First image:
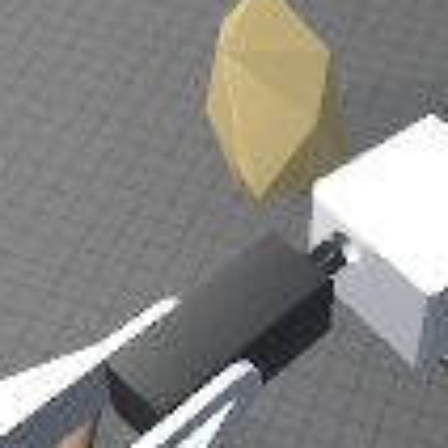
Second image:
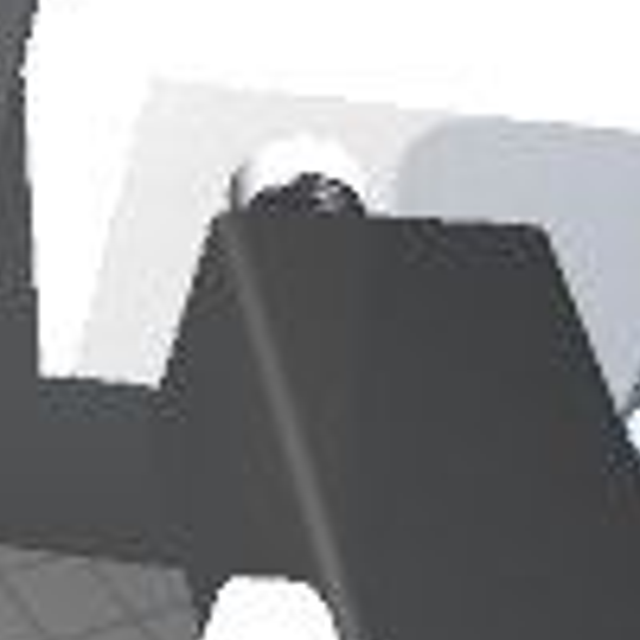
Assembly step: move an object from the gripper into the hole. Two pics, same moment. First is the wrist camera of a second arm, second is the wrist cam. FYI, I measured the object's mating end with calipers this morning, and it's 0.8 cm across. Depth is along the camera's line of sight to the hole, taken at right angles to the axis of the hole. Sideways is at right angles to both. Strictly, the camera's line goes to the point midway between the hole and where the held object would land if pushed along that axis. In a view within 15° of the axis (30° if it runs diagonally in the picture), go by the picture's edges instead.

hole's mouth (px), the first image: [343, 246]
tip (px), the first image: [335, 252]
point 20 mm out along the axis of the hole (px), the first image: [277, 289]
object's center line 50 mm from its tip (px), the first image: [170, 385]
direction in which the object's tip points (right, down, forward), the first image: [0.70, -0.49, 0.51]
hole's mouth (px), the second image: [295, 190]
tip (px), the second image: [300, 216]
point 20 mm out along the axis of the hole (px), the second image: [335, 392]
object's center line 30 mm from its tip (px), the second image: [412, 562]
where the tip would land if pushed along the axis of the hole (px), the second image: [295, 191]
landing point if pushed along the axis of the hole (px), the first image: [343, 246]

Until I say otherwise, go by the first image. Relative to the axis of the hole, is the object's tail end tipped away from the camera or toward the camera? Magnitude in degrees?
toward, 1°

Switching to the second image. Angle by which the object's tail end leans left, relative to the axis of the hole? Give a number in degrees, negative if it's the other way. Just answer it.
-4

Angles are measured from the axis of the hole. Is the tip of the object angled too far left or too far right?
Too far left

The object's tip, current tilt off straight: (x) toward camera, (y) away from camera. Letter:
x

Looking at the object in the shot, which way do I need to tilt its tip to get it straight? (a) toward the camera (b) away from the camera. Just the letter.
b
